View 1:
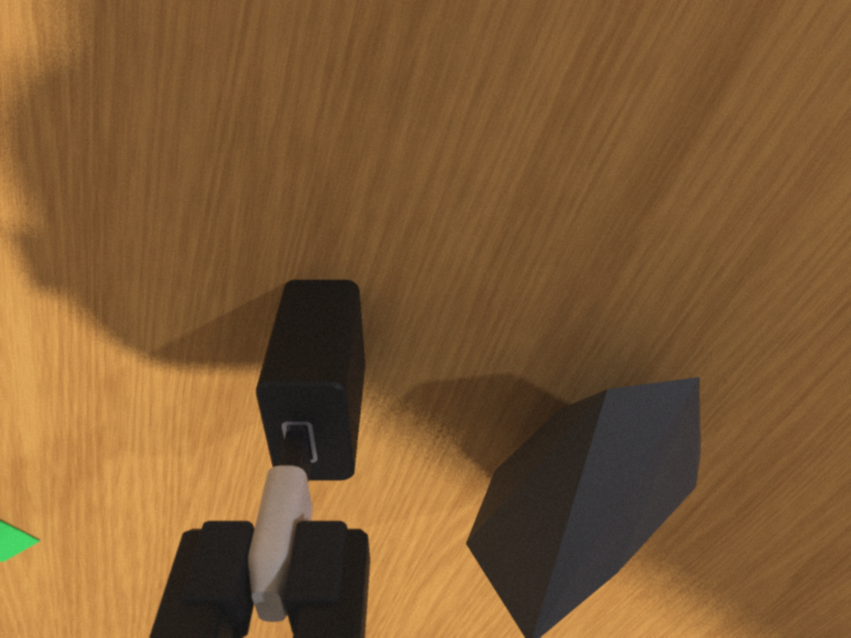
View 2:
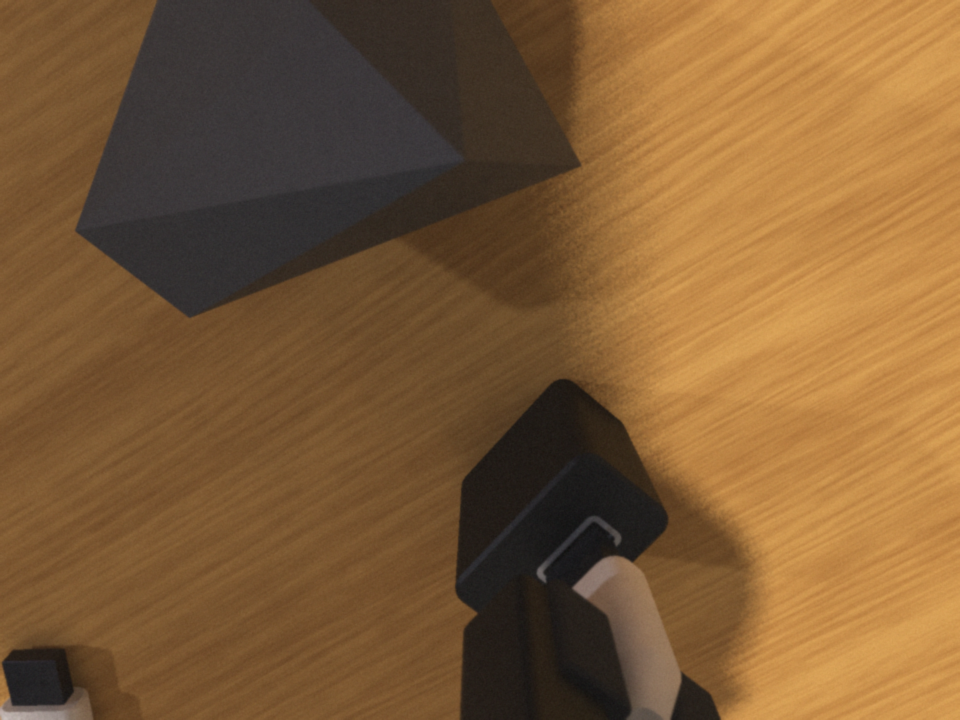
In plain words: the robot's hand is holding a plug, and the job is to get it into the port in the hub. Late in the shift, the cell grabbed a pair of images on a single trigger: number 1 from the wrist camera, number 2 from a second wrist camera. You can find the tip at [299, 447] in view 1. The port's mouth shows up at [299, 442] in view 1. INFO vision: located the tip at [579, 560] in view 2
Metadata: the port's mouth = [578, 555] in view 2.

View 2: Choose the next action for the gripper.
It's lined up and straight, so guide it straight in.

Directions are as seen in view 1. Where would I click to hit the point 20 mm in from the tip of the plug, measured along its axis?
[284, 522]

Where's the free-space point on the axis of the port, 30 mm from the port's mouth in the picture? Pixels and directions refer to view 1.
[277, 559]

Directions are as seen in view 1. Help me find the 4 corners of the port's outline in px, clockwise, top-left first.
[285, 424], [307, 424], [313, 459], [292, 459]

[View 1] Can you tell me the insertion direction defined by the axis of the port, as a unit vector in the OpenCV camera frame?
[0.00, -0.63, 0.78]

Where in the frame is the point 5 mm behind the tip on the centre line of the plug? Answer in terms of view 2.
[583, 577]

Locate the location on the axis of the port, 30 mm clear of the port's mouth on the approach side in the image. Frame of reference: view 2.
[608, 685]

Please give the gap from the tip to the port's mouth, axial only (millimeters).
1.4

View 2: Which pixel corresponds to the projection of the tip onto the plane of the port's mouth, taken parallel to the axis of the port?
[578, 555]

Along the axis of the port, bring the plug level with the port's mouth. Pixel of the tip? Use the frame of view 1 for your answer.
[299, 442]
